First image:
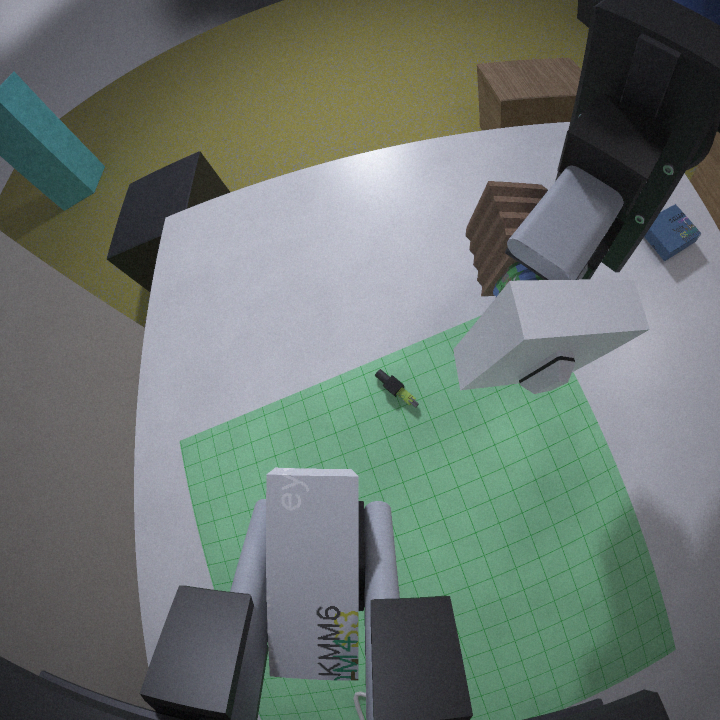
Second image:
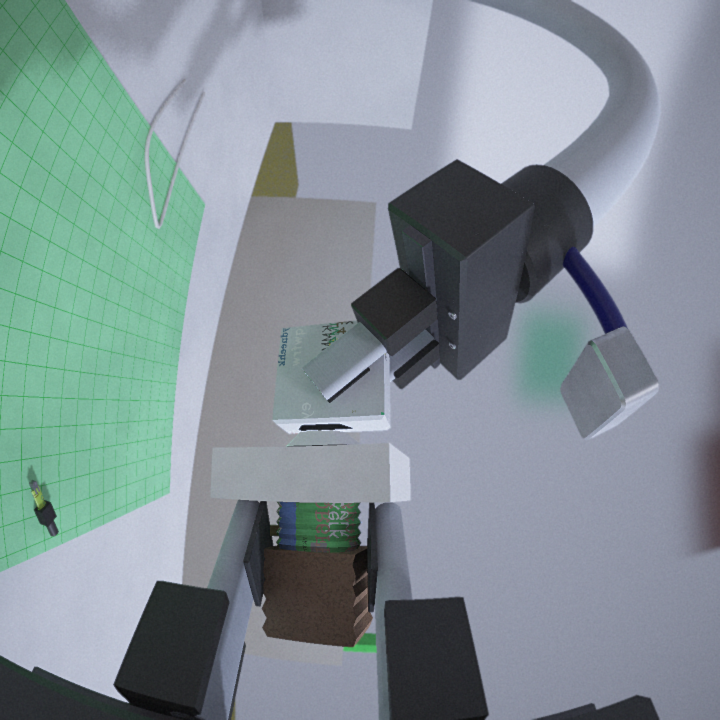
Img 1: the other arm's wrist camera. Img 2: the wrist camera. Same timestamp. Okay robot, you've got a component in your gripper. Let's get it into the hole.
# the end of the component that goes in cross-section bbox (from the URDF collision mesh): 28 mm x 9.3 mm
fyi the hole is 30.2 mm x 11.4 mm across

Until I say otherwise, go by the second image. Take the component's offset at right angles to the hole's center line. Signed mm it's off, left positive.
1.5 mm
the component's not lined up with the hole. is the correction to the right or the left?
to the right
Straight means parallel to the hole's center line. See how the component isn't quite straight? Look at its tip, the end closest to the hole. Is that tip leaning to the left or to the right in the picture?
Left
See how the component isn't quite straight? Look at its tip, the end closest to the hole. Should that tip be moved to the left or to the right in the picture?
Right
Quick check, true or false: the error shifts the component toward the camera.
True
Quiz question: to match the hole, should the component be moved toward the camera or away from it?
Away from it
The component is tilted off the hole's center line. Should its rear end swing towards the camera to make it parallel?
Yes
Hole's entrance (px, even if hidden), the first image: [327, 470]
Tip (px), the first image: [552, 387]
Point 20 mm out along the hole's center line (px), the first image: [328, 410]
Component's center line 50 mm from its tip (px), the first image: [516, 247]
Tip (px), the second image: [319, 432]
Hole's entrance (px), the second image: [323, 427]
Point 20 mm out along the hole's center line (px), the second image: [321, 464]
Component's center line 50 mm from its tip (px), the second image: [319, 581]
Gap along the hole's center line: 22.7 mm
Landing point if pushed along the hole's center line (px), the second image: [322, 370]
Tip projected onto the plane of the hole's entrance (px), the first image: [558, 460]
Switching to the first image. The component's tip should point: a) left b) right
a
